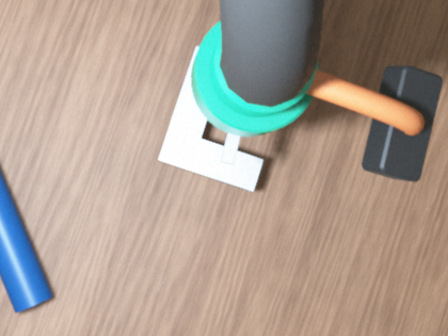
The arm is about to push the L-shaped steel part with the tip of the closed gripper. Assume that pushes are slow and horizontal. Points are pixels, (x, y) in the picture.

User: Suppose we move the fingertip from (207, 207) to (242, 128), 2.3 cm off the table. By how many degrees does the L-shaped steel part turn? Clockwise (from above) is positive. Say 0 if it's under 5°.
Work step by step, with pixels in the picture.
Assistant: In the picture, it goes mostly up.
The center of mass is at (203, 129).
The push's line passes right of the center of mass.
Pushing up, right of the center of mass, turns it counterclockwise.
Answer: -39
